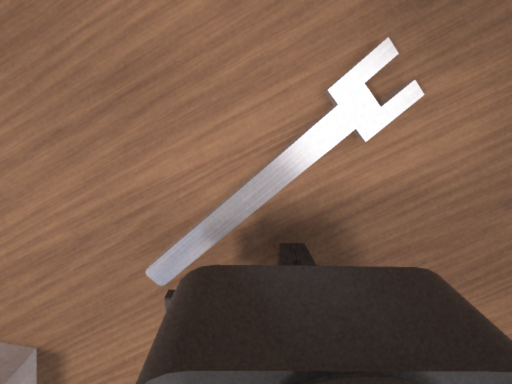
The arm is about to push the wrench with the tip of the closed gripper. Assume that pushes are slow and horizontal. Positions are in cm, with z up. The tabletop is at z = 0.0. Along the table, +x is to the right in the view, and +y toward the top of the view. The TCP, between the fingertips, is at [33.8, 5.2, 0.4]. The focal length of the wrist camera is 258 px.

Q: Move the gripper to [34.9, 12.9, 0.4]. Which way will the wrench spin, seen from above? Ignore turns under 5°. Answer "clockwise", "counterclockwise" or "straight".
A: counterclockwise
